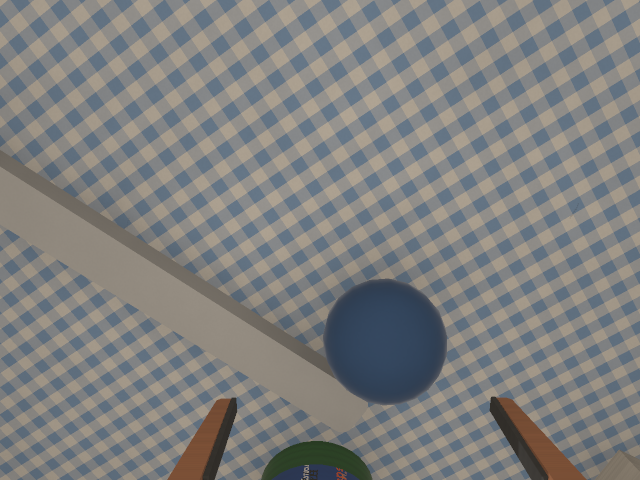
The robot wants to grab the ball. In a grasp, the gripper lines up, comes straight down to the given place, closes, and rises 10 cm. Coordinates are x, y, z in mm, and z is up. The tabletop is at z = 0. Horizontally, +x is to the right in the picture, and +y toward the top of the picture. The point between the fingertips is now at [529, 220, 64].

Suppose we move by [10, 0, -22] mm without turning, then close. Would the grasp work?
No.

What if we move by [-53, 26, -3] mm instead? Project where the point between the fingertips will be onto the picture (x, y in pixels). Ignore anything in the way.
[181, 316]

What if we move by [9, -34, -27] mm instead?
[378, 439]

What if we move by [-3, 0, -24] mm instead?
[347, 361]
